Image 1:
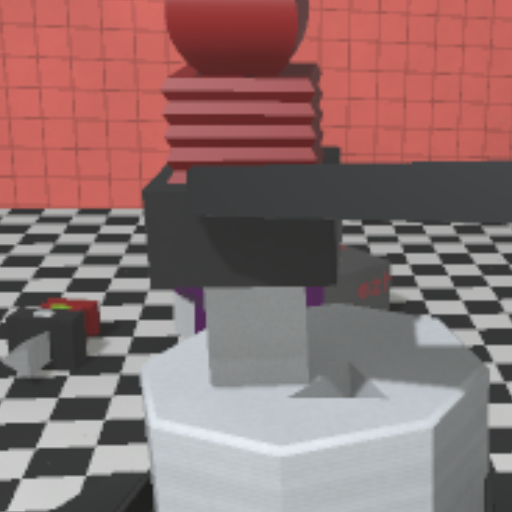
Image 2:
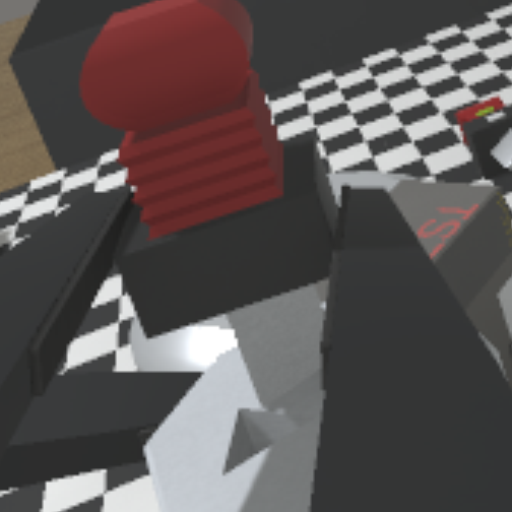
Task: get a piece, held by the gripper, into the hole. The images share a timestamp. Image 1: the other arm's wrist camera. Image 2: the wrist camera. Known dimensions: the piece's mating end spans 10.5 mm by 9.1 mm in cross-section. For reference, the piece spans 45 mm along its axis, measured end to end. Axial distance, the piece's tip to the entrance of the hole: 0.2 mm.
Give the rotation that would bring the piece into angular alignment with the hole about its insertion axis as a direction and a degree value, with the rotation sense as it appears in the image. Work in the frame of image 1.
clockwise 6 deg
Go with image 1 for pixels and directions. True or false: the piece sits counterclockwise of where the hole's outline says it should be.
True.
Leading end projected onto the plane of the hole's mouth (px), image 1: (263, 376)
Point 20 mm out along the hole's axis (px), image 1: (334, 210)
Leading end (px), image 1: (263, 374)
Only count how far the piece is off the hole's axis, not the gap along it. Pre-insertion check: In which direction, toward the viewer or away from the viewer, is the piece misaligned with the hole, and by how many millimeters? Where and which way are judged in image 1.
Away from the viewer, 4 mm
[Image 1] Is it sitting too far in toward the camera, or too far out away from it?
Too far out away from it
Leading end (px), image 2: (289, 373)
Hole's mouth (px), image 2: (259, 432)
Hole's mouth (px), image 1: (341, 385)
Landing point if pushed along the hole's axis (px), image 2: (289, 375)
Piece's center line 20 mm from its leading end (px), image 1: (253, 202)
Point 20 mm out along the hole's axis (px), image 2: (196, 267)
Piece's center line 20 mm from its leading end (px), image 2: (232, 220)
